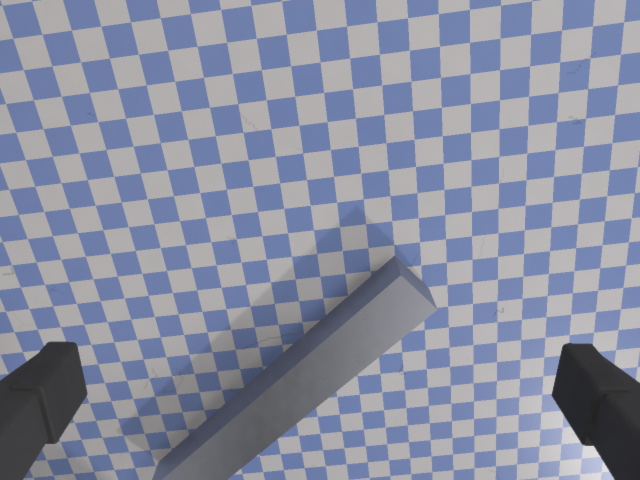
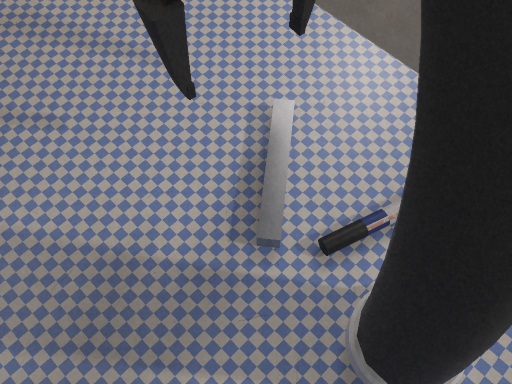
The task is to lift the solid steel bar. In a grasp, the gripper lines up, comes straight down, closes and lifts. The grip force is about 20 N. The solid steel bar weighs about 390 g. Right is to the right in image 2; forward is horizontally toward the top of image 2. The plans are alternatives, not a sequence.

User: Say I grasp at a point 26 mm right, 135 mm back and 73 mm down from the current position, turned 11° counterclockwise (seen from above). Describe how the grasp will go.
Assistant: A finger catches its edge, and pushes it aside.

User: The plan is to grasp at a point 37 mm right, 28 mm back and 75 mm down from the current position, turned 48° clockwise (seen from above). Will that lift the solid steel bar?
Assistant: Yes

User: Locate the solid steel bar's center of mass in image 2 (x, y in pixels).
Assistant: [276, 168]
